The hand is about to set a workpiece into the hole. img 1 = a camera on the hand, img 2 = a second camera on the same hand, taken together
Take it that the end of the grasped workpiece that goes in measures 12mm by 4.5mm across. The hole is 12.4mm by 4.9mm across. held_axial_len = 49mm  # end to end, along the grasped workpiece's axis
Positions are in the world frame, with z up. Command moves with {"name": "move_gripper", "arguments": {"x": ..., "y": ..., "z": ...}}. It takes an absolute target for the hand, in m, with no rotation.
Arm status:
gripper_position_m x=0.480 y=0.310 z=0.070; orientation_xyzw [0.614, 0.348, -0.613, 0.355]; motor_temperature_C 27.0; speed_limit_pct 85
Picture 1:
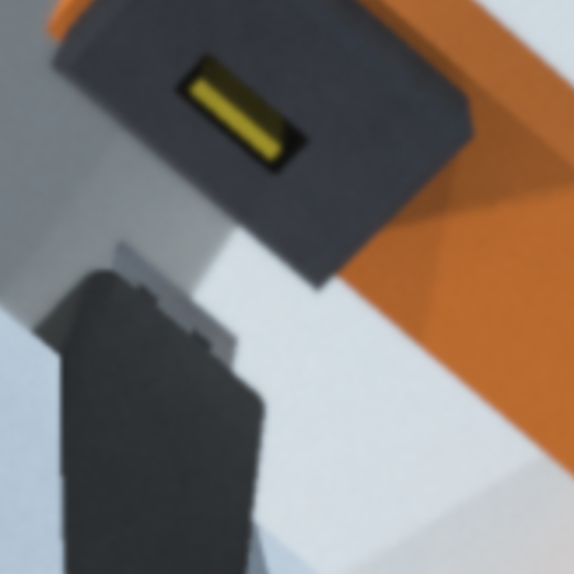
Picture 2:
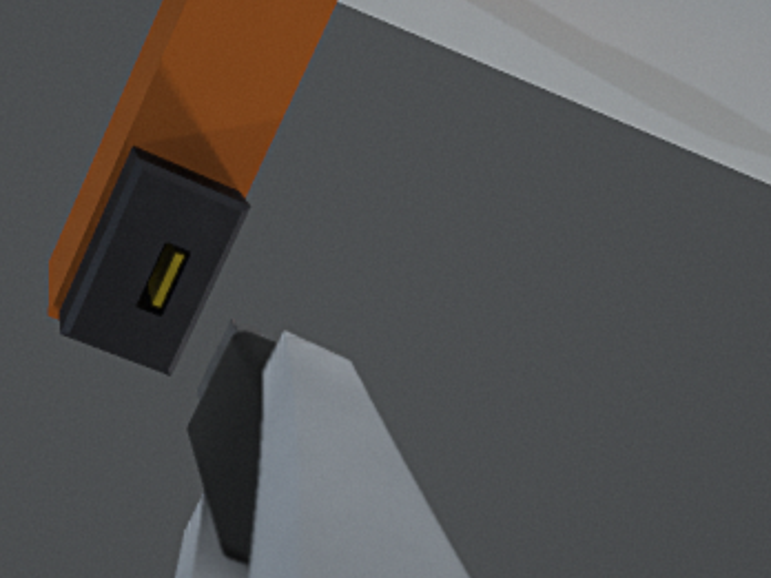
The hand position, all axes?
x=0.480 y=0.310 z=0.070

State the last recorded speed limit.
85%
